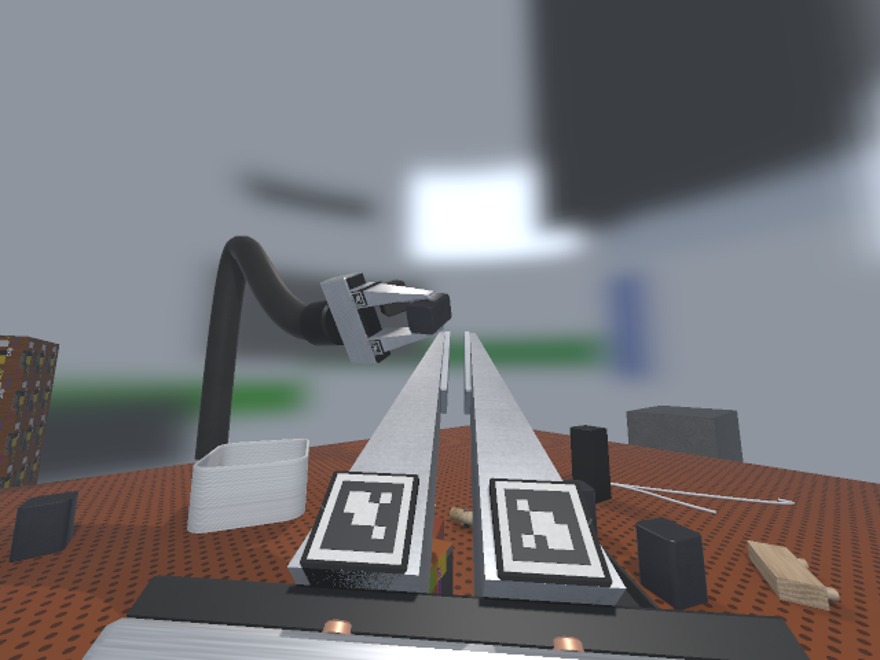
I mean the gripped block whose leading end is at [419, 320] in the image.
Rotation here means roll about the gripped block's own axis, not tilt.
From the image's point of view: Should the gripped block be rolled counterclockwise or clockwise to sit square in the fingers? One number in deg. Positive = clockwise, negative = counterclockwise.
-10

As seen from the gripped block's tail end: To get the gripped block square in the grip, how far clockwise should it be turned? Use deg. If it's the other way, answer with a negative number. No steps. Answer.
10

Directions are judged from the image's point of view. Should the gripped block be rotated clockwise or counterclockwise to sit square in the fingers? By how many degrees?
10 deg counterclockwise

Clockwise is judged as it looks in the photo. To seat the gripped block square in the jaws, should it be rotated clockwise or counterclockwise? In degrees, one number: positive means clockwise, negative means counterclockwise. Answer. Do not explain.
-10
